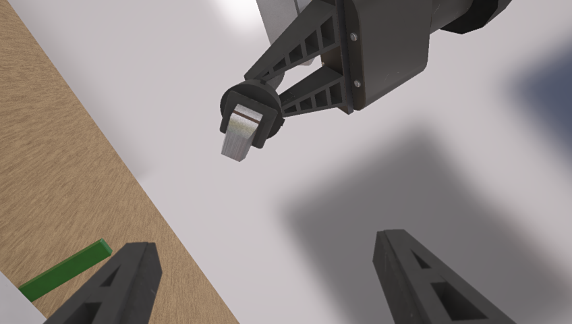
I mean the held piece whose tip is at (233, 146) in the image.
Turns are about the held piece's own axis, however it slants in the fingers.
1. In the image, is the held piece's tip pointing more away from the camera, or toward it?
toward
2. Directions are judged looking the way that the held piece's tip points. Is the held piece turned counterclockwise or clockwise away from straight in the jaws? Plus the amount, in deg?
counterclockwise, 30 deg
